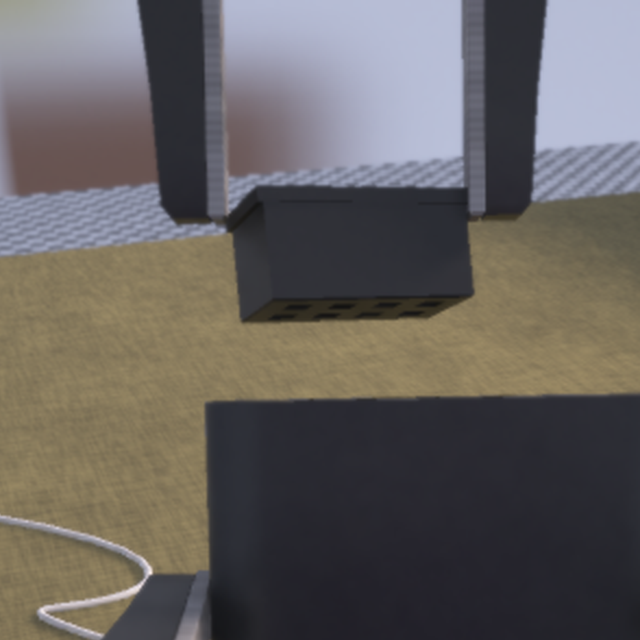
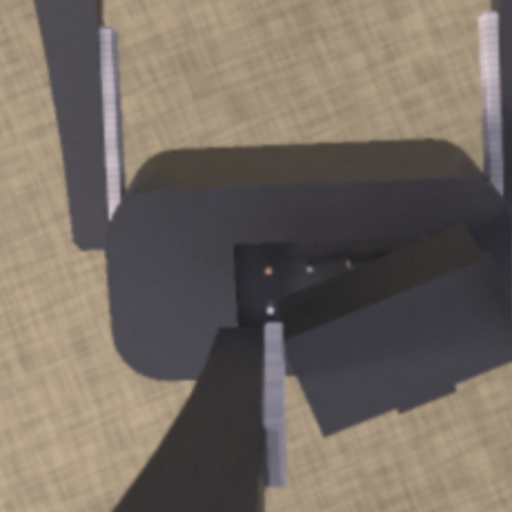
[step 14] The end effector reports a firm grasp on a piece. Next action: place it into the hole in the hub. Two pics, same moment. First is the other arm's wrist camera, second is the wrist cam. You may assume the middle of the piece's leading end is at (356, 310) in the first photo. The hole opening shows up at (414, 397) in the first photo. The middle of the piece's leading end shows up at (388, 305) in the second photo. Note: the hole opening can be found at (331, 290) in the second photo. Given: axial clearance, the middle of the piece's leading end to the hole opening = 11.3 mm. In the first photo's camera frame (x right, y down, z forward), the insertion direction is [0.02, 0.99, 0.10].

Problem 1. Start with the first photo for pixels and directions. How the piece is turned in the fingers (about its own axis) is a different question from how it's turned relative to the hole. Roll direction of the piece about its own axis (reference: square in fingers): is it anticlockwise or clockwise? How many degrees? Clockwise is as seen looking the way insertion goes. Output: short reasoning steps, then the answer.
Across its leading end, its midline runs from (256, 313) to (451, 308)
Square in the fingers, that would run from (252, 320) to (460, 301)
So it's rolled about 20° anticlockwise
Final answer: Anticlockwise, 20°

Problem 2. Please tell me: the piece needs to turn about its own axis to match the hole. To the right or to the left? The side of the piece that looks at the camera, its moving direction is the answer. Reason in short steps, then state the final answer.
Across its leading end, its midline runs from (256, 313) to (451, 308)
Matched to the hole, that would run from (252, 320) to (460, 301)
So it's rolled about 20° to the right
Final answer: Left

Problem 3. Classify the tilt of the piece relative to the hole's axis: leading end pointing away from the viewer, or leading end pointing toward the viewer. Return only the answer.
Toward

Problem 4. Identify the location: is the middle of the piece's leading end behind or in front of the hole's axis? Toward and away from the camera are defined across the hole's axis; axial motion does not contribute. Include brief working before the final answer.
The first photo: leading end at (356, 310), hole at (414, 397)
The second photo: leading end at (388, 305), hole at (331, 290)
Let g be the gap along the axis, d the offset away from the first photo's camera, and s the offset to the right in the first photo
s ≈ -7.4 mm
In the first photo it looks 11.3 mm out along the axis: 1.0 g + 0.01 d = 11.3
In the second photo it looks 3.1 mm out along the axis: 0.27 g + 0.95 d - 0.14 s = 3.1
Solving: g = 11.3 mm, d = -1.0 mm
Final answer: In front

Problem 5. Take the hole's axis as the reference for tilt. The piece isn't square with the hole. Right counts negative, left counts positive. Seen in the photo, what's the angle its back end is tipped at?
5°

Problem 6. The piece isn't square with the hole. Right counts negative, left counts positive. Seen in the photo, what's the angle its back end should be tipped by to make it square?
-5°

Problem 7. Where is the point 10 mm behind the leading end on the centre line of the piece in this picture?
(349, 233)

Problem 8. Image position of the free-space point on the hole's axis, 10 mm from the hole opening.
(413, 320)

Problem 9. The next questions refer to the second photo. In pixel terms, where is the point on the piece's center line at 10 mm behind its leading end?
(400, 335)

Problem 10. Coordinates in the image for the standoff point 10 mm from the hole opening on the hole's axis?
(334, 310)

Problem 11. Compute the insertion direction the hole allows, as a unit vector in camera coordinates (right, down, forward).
[-0.04, -0.25, 0.97]

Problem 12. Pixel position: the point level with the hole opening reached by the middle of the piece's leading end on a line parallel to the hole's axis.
(382, 284)

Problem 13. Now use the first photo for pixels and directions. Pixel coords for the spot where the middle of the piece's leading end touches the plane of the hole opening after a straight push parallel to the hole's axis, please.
(358, 398)

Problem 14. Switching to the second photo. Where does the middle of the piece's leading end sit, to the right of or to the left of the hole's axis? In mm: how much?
Right, 7.5 mm

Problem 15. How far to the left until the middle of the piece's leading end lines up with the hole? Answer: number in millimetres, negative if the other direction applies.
7.5
